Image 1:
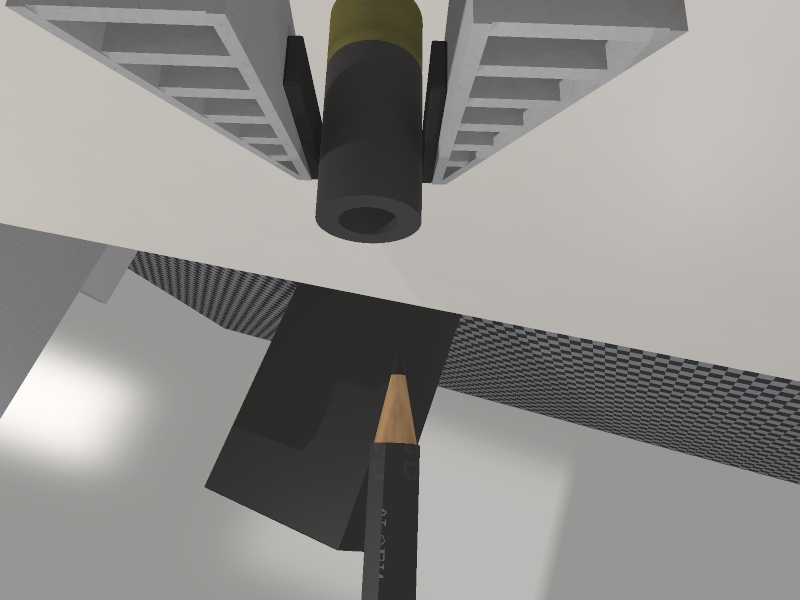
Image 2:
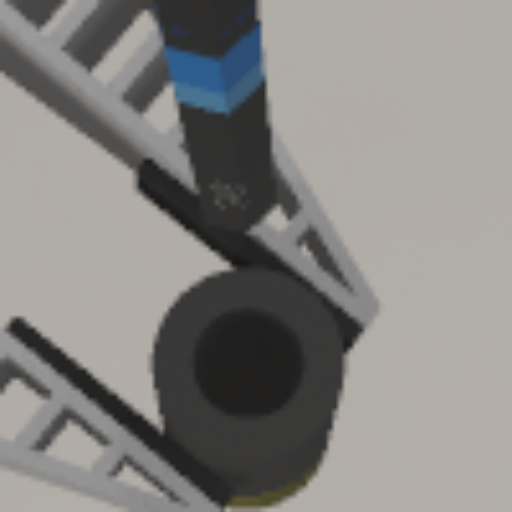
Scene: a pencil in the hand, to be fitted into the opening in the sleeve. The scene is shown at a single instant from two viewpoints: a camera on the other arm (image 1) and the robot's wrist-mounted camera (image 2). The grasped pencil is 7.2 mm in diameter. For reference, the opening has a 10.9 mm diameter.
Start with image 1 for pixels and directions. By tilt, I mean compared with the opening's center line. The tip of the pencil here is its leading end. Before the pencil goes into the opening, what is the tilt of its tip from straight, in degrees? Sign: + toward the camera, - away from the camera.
-2°

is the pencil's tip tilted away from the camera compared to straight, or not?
yes

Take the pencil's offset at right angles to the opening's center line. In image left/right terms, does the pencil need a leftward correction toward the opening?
Yes

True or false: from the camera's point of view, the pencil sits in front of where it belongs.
True

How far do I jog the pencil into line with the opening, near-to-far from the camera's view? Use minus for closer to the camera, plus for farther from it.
+5.7 mm

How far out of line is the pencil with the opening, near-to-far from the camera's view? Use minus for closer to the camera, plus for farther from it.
-5.7 mm
